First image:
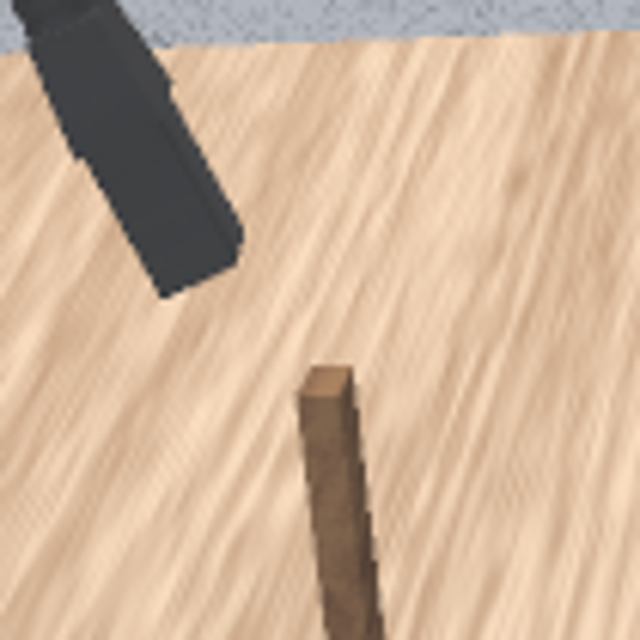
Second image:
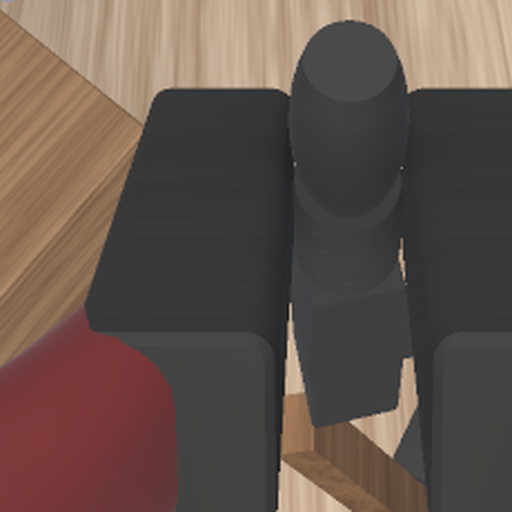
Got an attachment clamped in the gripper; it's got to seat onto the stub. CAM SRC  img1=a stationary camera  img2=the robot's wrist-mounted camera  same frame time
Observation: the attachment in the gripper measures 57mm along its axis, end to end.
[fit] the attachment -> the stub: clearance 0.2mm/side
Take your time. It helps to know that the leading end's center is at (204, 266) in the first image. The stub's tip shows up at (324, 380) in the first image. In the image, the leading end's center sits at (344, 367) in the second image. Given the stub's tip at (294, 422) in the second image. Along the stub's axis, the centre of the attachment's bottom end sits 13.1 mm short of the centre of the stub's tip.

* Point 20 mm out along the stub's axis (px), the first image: (302, 202)
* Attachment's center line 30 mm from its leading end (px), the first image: (64, 11)
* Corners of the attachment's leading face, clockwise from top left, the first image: (170, 266), (246, 230), (239, 265), (161, 302)
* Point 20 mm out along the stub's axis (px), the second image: (215, 359)
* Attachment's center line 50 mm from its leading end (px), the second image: (348, 116)
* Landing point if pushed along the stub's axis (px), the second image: (389, 409)
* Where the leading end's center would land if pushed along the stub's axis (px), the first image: (219, 381)
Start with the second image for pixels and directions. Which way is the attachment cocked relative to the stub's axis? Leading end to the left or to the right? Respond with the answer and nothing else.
Left
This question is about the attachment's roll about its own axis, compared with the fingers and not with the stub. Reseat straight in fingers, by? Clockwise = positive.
+13°
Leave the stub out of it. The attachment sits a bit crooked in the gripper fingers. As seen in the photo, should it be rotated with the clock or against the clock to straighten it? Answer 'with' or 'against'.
with
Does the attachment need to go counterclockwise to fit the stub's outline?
No
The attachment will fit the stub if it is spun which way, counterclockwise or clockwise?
clockwise
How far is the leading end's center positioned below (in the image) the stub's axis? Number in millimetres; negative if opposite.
-0.1
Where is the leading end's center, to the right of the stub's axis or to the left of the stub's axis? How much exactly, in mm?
Right, 10.9 mm
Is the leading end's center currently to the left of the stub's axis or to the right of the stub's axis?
Right
